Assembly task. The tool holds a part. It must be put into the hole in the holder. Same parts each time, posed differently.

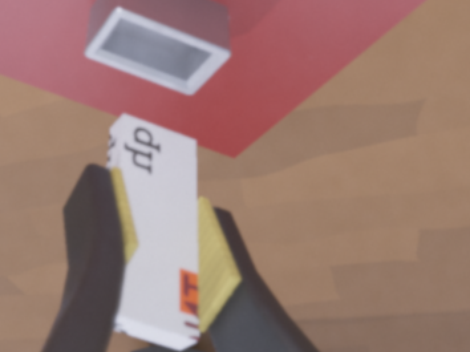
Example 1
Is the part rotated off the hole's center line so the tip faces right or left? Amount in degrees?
0°

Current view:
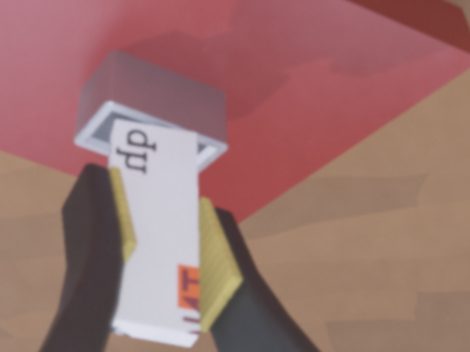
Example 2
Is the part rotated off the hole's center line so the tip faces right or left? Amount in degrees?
0°

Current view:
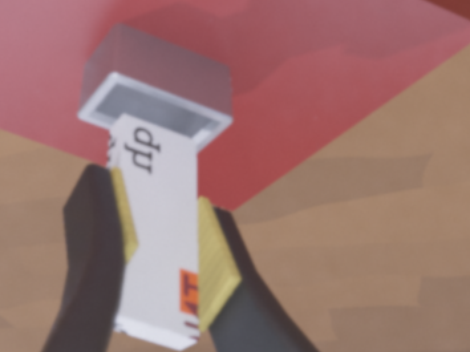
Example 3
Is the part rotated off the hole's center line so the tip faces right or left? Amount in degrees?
0°
